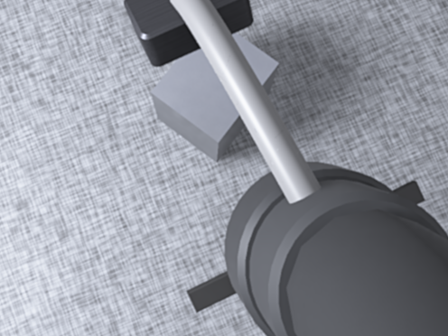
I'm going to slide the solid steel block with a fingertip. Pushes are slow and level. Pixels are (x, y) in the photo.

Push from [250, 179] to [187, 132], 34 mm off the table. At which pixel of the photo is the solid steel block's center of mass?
[214, 92]

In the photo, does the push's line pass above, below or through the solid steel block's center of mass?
Below it

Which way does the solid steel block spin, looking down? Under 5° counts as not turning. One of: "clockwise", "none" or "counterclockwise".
clockwise
